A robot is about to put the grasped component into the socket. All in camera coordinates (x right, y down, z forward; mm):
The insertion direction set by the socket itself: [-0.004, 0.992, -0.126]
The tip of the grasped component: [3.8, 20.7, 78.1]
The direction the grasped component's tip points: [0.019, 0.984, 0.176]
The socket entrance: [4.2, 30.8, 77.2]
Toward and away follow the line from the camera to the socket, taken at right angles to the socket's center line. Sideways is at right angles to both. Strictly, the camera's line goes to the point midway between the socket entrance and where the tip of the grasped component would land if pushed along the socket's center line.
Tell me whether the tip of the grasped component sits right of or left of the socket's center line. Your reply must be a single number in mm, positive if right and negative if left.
-0.5

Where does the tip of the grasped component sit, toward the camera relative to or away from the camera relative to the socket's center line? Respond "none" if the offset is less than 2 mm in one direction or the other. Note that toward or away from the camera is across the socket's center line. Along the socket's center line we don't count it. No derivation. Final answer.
none

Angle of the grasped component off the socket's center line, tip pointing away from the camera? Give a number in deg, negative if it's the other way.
17
